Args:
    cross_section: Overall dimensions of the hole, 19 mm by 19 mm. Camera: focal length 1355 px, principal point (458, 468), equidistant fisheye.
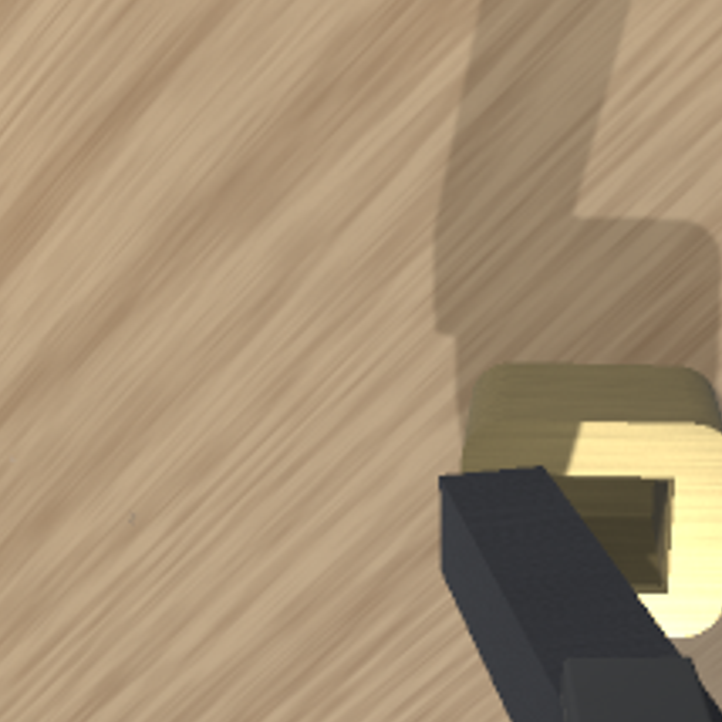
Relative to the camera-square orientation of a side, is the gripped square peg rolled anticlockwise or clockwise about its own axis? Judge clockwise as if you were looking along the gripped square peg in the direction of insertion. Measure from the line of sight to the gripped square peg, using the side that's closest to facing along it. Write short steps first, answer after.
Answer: Across its leading end, its midline runs from (440, 524) to (542, 513)
Square to the camera, that would run from (446, 545) to (537, 492)
So it's rolled about 27° clockwise
So: Clockwise
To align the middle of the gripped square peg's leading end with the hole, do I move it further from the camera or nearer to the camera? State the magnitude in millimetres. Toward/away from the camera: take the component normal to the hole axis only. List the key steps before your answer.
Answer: Leading end at (491, 519), hole at (607, 535)
Gap along the axis ≈ 2.5 mm
Pushed straight in, it lands at (492, 512)
Its miss has a component of 21.9 px nearer to the camera
Scale that way ≈ 5.64 px/mm
Offset = 21.9 / 5.64 = 3.9 mm
So: Further, 3.9 mm
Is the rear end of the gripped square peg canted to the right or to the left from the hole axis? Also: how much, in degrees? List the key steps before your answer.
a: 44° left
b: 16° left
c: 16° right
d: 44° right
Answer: Leading end at (491, 519)
30 mm back along its center line: (542, 606)
If it were straight, that would be at (482, 610)
The difference has a component of 60.3 px to the right
At about 7.2 px/mm, that's 60.3 / 7.2 = 8.4 mm
Its rear end leans asin(8.4 / 30) = 16° that way, so its leading end points to the left
So: c
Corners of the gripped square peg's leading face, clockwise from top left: (439, 475), (543, 465), (541, 560), (440, 571)
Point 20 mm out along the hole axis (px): (611, 593)
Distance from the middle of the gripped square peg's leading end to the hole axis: 18.9 mm
